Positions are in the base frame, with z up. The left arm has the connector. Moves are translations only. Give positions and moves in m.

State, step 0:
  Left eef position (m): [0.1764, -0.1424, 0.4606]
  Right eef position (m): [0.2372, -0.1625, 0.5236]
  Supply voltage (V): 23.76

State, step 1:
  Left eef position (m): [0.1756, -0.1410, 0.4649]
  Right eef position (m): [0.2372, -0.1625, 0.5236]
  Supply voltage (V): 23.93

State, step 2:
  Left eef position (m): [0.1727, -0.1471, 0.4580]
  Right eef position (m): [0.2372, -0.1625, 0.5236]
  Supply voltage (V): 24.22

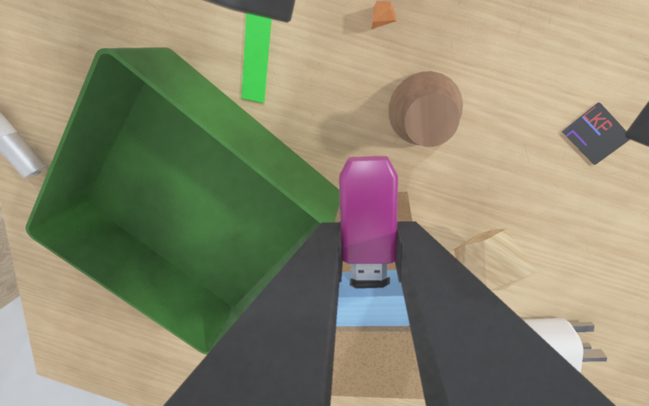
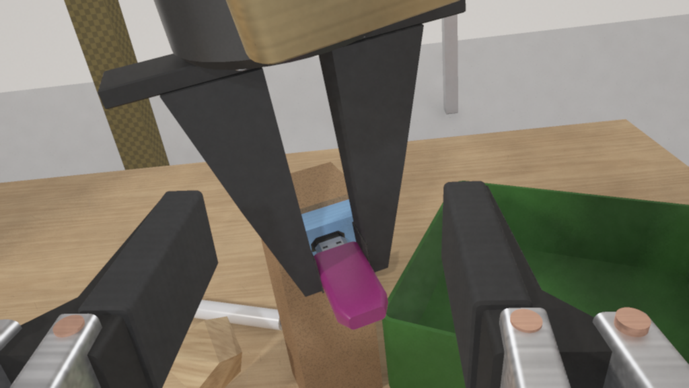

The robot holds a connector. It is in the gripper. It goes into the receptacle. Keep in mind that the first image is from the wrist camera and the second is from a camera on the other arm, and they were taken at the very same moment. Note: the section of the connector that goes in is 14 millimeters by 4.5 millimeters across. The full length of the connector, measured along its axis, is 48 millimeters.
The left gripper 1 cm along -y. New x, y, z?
[0.1727, -0.1571, 0.4580]
